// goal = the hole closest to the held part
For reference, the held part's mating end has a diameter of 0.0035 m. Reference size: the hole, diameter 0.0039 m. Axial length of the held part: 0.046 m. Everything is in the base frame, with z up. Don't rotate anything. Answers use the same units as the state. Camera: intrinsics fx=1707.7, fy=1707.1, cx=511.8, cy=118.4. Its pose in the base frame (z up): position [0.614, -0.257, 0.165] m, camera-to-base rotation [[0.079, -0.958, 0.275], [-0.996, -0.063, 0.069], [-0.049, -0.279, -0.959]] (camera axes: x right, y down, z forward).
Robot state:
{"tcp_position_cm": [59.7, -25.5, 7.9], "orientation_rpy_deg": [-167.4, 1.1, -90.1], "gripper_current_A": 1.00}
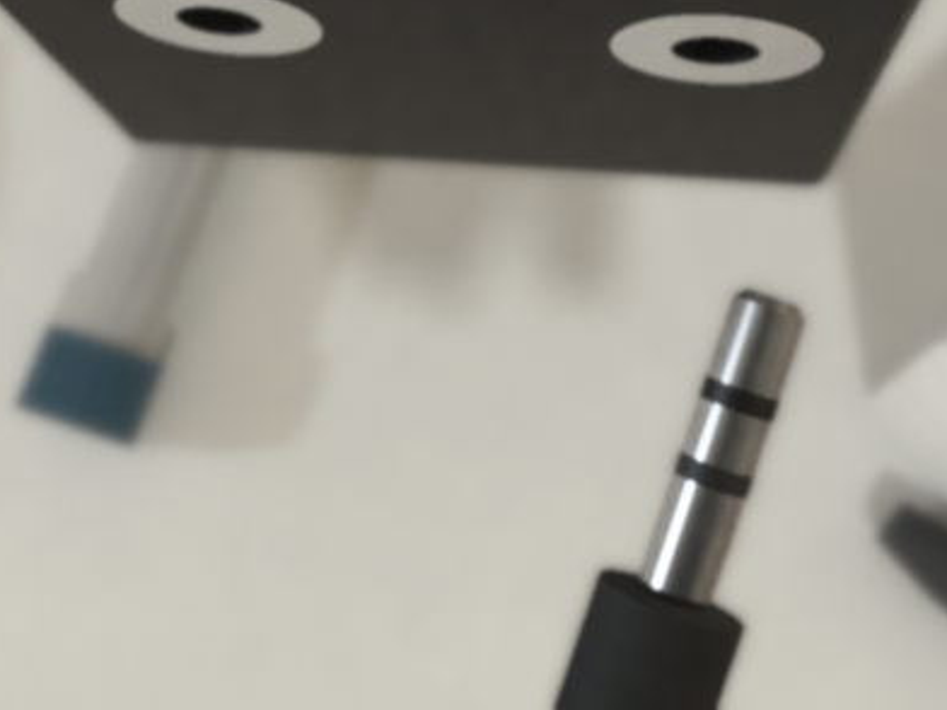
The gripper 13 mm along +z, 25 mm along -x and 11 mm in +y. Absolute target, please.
[57.2, -24.4, 9.2]
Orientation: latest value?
[-167.4, 1.1, -90.1]
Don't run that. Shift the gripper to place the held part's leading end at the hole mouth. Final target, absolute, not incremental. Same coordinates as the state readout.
[60.7, -25.2, 8.3]
